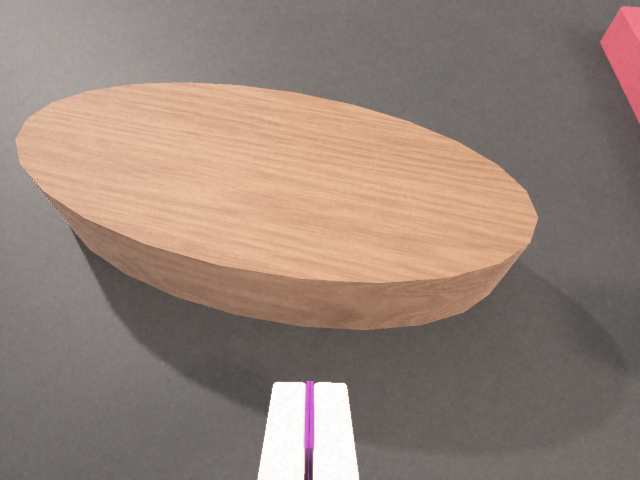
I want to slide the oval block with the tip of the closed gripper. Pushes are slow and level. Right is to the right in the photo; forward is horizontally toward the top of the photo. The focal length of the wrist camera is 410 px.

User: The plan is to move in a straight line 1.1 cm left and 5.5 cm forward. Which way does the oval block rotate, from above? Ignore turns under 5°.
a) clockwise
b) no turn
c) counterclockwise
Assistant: b

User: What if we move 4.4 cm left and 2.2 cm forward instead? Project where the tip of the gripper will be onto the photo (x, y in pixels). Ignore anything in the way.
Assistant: (175, 332)

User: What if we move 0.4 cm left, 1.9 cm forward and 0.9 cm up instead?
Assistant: (297, 332)
